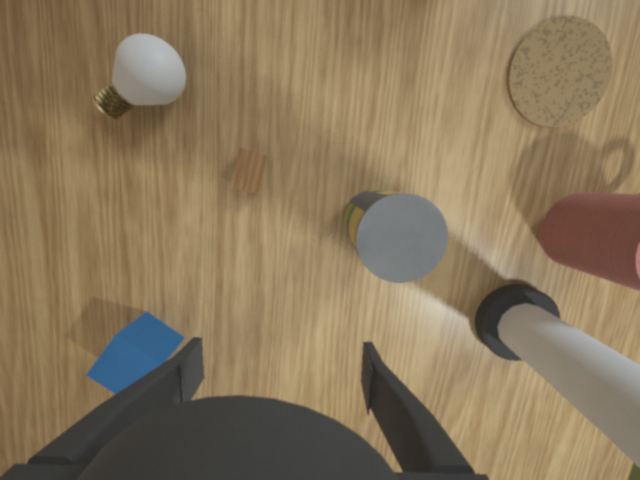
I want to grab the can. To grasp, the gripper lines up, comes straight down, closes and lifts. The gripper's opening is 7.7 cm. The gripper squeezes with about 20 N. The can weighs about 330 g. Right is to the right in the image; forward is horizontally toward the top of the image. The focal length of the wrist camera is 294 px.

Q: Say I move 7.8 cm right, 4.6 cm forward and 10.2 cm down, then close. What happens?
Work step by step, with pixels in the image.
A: Open fingertips: (346, 230) and (442, 233)
Their height above the table: 9.9 cm
Way in: clear.
The fingers overlap it by 2.3 cm from their tips.
Width at the pads: 6.5 cm
Once gripped, the pads press on it head-on.
Weight: about 330 g
Center of mass: (383, 226), 0.1 cm horizontally from the middle of where it's gripped
The pads can hold that.
Answer: It's held firmly, and lifts cleanly.

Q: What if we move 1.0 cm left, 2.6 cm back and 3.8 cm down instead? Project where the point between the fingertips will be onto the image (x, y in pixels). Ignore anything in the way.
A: (275, 362)

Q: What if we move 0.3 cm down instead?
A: (283, 357)

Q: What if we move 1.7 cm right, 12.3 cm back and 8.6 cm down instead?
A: (317, 429)

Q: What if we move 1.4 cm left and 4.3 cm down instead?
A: (268, 319)

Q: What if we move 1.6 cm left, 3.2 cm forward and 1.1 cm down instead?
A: (252, 289)

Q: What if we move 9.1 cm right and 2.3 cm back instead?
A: (465, 401)

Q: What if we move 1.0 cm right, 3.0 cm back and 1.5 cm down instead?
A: (305, 391)
